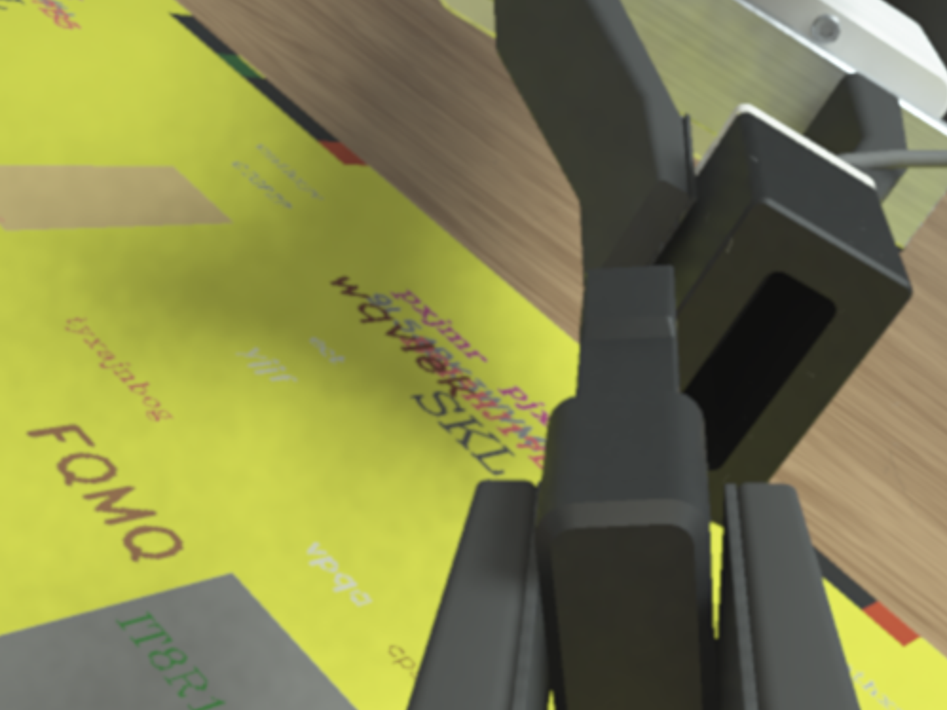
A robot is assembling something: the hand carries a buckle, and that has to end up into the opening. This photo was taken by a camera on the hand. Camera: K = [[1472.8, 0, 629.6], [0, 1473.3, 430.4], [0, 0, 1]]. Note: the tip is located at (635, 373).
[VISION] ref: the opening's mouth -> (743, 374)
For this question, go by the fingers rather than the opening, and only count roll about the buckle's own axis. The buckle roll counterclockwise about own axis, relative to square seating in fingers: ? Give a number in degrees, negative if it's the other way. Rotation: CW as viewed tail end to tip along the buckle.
4
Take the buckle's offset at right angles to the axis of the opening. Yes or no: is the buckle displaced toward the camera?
Yes
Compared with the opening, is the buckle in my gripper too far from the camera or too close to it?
It's too close to the camera.
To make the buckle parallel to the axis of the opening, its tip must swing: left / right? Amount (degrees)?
0°
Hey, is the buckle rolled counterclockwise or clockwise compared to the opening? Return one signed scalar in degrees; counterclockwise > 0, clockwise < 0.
35
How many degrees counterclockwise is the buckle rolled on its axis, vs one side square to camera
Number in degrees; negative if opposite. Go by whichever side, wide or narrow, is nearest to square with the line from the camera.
4
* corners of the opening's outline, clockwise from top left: (772, 265), (843, 306), (715, 476), (647, 440)
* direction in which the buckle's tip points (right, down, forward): [0.01, -0.51, 0.86]
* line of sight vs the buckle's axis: 28°
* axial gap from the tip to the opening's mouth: 1.99 cm
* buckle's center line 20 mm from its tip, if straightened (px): (633, 503)
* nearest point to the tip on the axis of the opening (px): (755, 481)
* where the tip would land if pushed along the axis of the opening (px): (637, 276)
